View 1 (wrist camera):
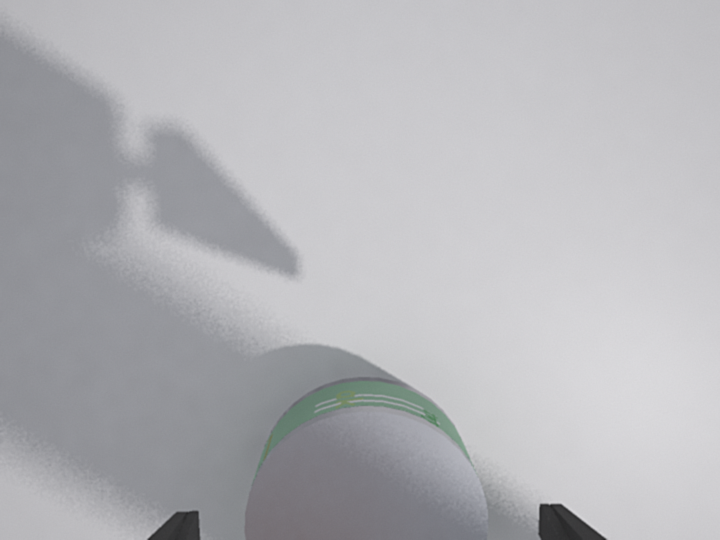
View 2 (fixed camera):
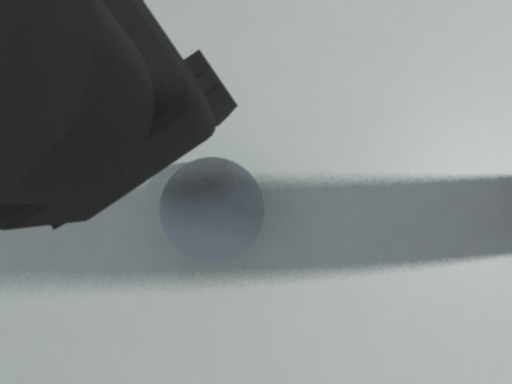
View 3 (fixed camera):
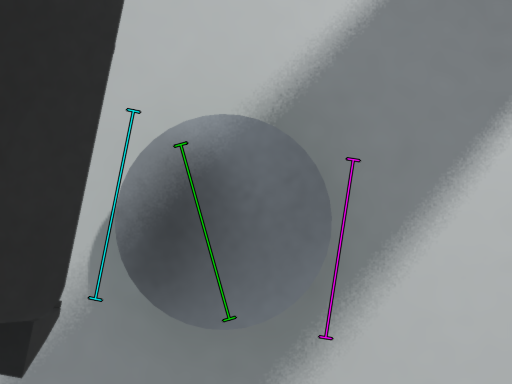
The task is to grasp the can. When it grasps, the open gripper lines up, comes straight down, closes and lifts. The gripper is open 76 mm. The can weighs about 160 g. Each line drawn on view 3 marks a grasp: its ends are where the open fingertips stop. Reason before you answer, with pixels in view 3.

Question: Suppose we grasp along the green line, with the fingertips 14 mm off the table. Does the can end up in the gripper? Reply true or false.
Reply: Open fingertips: (180, 144) and (229, 319)
Way in: a finger hits the can at (165, 132).
Answer: false
